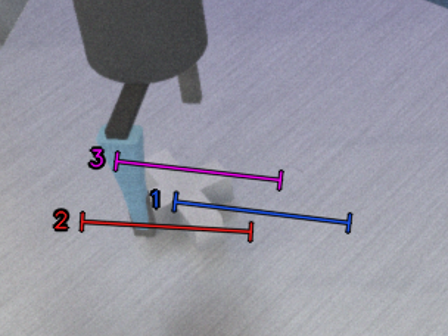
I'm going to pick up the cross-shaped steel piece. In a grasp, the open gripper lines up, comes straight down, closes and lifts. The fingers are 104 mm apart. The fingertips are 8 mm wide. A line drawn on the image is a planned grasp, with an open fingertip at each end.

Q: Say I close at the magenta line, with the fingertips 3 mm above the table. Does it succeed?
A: No
